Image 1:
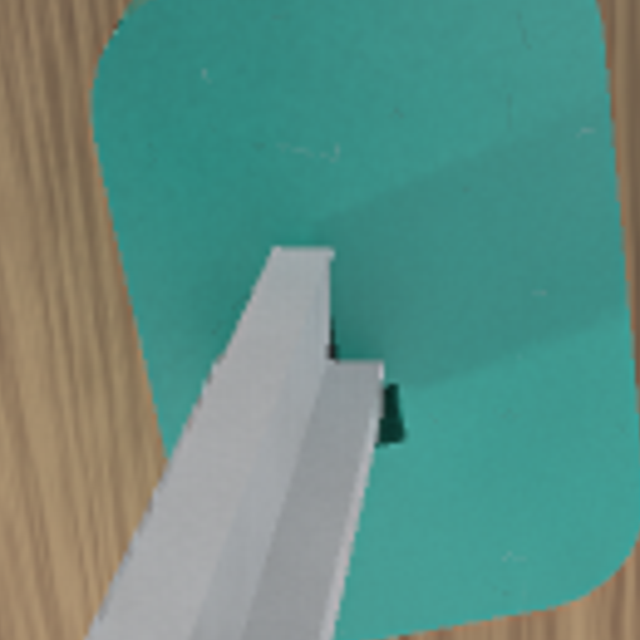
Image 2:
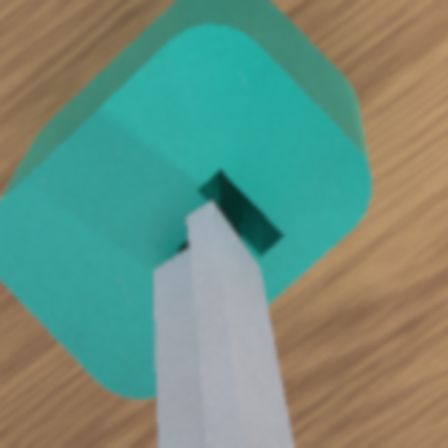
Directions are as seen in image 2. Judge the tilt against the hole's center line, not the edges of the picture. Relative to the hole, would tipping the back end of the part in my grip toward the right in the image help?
No

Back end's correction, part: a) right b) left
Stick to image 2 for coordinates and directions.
b

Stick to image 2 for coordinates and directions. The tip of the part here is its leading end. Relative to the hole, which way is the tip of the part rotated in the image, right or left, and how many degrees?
Left, 9.2 degrees

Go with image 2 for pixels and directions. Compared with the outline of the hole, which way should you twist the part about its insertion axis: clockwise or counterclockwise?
Twist it counterclockwise.

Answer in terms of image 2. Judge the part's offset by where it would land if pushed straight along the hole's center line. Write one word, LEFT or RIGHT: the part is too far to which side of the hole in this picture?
LEFT

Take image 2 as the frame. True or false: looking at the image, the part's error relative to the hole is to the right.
False

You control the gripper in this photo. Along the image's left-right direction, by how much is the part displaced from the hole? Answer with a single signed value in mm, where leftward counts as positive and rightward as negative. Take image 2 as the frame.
+3.3 mm

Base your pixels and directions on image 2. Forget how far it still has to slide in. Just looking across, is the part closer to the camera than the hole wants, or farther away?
farther away

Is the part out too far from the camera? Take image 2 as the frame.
Yes

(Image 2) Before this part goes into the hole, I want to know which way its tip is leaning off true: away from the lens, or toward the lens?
Toward the lens
